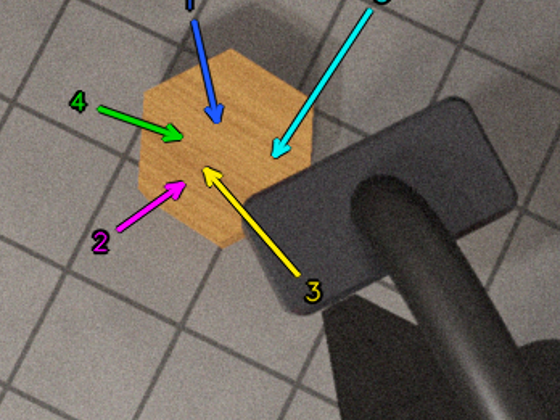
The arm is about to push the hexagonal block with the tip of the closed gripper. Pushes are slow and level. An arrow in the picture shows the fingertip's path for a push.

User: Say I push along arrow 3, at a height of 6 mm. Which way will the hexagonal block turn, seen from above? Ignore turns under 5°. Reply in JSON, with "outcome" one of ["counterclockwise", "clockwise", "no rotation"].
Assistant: {"outcome": "clockwise"}
